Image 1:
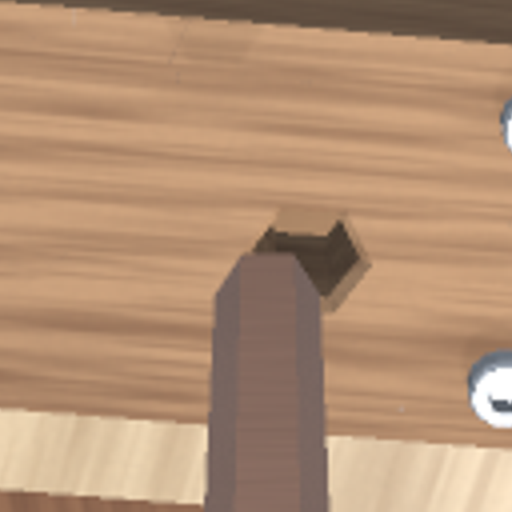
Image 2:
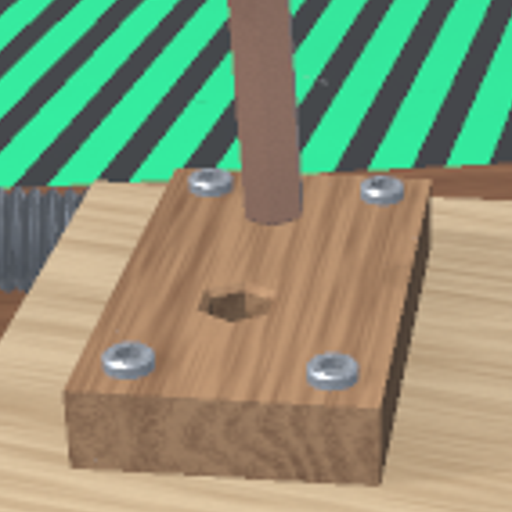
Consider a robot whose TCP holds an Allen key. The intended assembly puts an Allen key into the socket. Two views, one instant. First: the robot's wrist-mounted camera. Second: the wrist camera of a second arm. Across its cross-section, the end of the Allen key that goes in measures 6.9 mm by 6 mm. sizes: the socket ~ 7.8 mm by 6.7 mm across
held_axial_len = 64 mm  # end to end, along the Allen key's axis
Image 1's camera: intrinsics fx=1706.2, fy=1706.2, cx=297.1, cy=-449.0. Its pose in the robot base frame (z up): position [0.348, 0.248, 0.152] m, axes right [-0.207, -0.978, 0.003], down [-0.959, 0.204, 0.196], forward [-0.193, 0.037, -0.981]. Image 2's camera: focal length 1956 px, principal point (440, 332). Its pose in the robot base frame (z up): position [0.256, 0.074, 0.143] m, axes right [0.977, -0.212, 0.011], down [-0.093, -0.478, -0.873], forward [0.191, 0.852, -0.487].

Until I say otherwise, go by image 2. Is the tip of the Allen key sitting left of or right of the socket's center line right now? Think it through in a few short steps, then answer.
Leading end at (274, 214), socket at (238, 301)
Gap along the axis ≈ 9.4 mm
Pushed straight in, it lands at (277, 290)
Its miss has a component of 39.0 px right
Scale that way ≈ 9.18 px/mm
Offset = 39.0 / 9.18 = 4.2 mm
So: Right
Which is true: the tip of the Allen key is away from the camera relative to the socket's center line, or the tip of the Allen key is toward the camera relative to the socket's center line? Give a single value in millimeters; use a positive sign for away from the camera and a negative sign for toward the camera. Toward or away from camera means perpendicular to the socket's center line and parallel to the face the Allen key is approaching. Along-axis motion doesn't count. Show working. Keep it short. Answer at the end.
Image 2: leading end at (274, 214), socket at (238, 301)
Image 1: leading end at (267, 291), socket at (305, 259)
Let g be the gap along the axis, d the offset away from image 2's camera, and s the offset to the right in image 2
s ≈ 4.2 mm
In image 2 it looks 9.3 mm out along the axis: 0.88 g + 0.47 d - 0.01 s = 9.3
In image 1 it looks -2.6 mm across the axis (right is positive): -1.0 d - 0.08 s = -2.6
Solving: g = 9.4 mm, d = 2.3 mm
So: 2.3
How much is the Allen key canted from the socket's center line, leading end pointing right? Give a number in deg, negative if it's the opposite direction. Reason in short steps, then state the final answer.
Leading end at (274, 214)
20 mm back along its center line: (262, 40)
If it were straight, that would be at (268, 39)
The difference has a component of 6.8 px left
At about 9.77 px/mm, that's 6.8 / 9.77 = 0.7 mm
Its back end leans asin(0.7 / 20) = 2° that way, so its leading end points right
So: 2
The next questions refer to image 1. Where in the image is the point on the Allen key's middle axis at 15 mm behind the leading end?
(267, 461)
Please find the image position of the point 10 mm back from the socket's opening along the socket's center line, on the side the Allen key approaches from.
(307, 351)
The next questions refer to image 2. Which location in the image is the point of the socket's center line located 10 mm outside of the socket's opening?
(235, 219)
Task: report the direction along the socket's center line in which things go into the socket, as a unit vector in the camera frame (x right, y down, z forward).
[-0.01, 0.87, 0.49]
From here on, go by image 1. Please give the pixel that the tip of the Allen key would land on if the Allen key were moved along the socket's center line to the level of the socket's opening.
(269, 209)
